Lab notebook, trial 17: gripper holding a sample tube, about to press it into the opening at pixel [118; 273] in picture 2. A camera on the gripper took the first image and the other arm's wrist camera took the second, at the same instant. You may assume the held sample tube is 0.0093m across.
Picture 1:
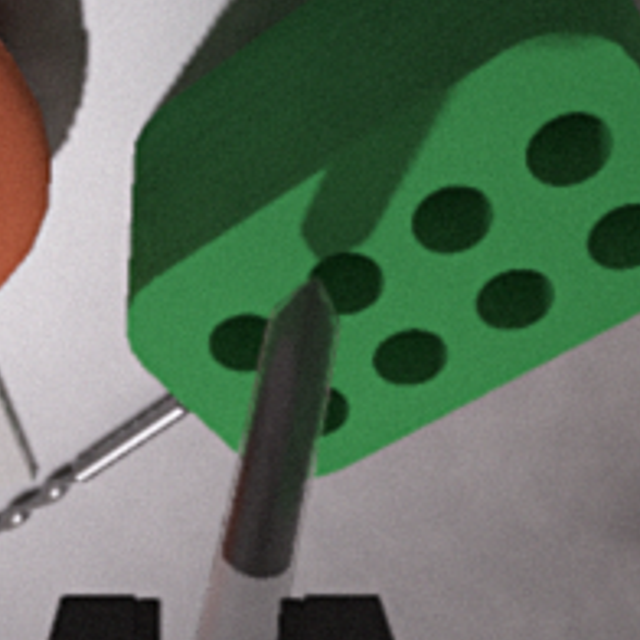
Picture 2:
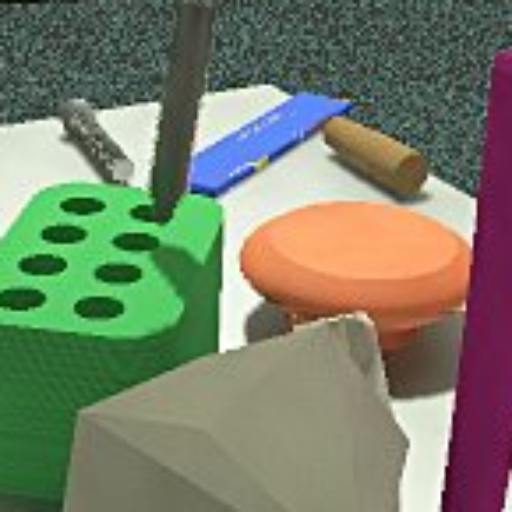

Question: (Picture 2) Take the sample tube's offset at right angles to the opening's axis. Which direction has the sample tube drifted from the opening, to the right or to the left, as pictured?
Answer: It has drifted to the right.
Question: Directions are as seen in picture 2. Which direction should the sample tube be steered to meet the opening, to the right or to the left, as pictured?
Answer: It should be steered to the left.
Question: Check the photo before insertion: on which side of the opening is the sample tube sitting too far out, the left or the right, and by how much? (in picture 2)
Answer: The right, 9.3 mm
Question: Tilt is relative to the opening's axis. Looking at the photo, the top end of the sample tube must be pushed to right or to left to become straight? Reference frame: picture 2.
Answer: left
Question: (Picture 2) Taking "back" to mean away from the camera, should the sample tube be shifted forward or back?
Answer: forward
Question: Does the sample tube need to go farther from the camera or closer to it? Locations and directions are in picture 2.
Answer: Closer to the camera, by 16.9 mm.
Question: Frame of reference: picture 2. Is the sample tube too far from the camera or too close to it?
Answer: Too far from the camera, by 16.9 mm.
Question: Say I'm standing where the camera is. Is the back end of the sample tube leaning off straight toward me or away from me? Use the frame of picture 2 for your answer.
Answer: Away
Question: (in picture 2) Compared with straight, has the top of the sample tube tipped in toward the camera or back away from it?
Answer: It has tipped 7 degrees back away from the camera.
